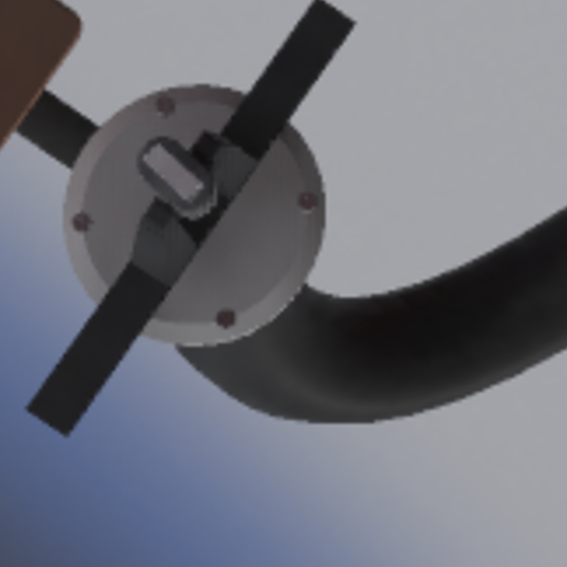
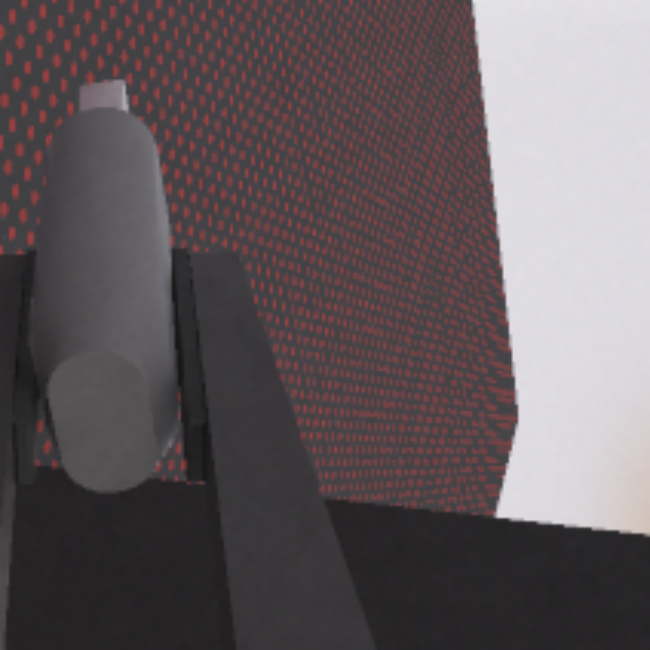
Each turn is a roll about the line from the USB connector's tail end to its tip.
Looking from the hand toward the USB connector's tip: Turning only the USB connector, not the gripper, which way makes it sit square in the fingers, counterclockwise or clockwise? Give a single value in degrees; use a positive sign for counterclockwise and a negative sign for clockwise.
-8.6
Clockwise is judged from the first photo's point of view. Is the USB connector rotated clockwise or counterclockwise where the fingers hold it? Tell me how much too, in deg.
clockwise, 8.6°
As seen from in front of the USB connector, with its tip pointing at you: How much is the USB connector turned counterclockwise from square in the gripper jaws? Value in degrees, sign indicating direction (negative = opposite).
-8.6
